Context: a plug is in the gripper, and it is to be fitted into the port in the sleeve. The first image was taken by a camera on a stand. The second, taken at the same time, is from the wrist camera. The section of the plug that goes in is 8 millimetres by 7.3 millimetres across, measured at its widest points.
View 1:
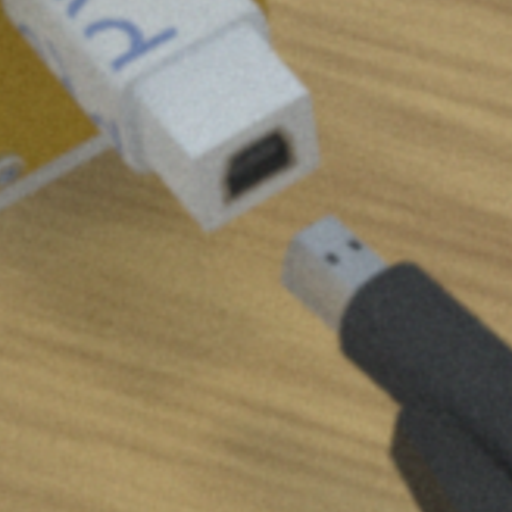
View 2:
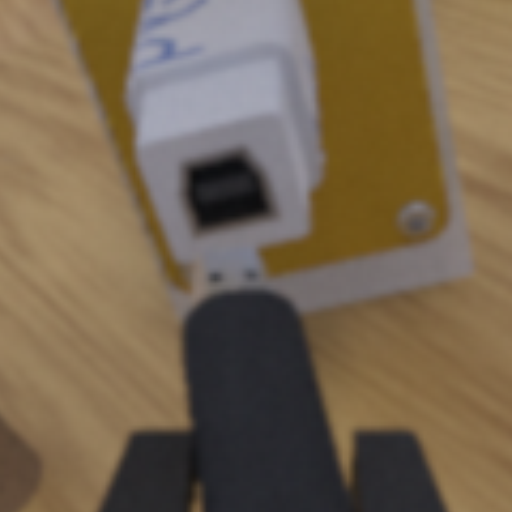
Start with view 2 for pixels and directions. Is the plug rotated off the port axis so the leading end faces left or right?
left
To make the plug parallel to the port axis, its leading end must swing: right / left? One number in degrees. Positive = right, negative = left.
7
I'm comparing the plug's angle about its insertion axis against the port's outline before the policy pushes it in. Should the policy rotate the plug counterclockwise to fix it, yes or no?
Yes.
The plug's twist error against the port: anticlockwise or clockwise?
The twist error is clockwise.
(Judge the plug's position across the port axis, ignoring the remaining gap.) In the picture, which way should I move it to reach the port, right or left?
left
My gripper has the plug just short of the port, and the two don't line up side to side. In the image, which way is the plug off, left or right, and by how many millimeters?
Right, 0.7 mm
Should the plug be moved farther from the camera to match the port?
No
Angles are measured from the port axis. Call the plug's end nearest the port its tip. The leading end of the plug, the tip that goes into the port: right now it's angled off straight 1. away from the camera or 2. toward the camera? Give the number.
1
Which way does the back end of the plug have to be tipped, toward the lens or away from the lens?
Away from the lens
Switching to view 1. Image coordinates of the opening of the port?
[257, 162]
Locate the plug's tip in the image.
[308, 245]
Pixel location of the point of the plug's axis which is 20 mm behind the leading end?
[421, 346]
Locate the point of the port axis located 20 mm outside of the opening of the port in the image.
[351, 275]
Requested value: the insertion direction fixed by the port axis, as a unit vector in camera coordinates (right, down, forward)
[-0.64, -0.59, 0.49]
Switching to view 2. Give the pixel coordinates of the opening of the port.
[225, 191]
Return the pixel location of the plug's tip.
[228, 278]
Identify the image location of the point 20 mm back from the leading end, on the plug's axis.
[251, 391]
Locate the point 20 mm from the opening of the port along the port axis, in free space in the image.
[221, 295]
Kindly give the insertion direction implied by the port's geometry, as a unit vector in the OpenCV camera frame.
[-0.01, -0.70, 0.71]
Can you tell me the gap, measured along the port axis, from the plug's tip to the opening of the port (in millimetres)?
11.1 mm
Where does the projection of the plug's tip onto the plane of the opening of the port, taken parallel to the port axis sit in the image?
[230, 222]
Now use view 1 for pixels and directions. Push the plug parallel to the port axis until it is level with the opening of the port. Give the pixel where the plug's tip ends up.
[256, 184]
